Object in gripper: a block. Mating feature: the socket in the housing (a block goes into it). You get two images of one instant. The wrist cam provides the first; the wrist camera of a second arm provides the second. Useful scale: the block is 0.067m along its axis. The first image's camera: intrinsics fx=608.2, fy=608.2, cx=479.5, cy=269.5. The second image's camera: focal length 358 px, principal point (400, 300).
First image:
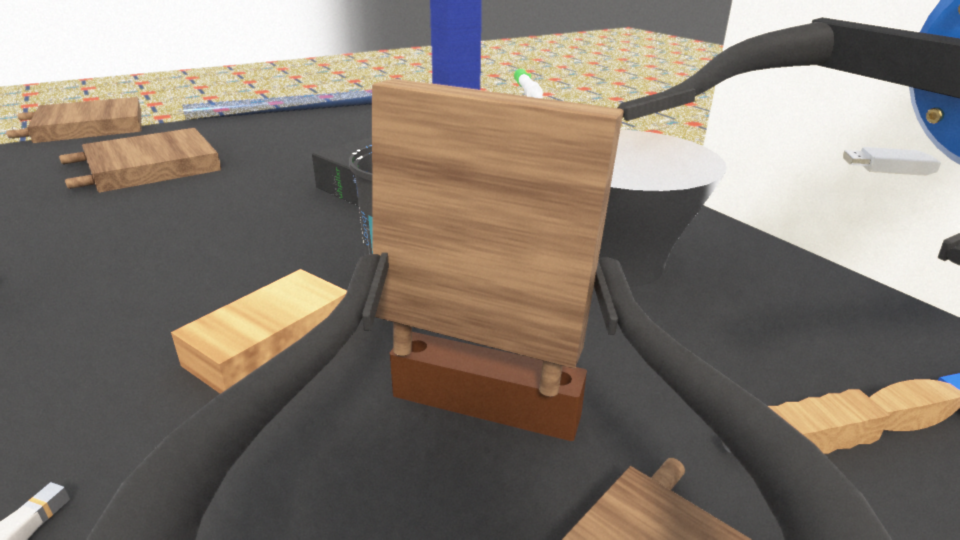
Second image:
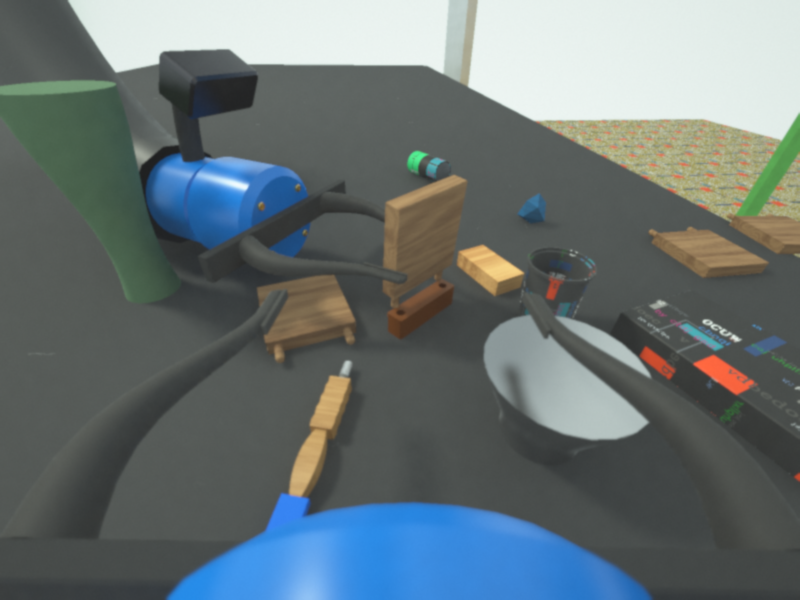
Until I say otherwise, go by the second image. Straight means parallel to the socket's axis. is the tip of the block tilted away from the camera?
yes
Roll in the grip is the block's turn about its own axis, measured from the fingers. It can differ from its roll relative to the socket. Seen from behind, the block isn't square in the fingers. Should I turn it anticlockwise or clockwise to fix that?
anticlockwise
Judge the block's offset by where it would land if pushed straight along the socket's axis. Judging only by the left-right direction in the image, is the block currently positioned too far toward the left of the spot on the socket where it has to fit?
Yes
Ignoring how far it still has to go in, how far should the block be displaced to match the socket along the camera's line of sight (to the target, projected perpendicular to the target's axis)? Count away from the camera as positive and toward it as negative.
-5.1 mm
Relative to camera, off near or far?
Far
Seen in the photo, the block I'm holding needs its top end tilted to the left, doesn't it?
Yes
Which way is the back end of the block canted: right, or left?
It's canted right.
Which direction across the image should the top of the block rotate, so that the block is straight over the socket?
Left
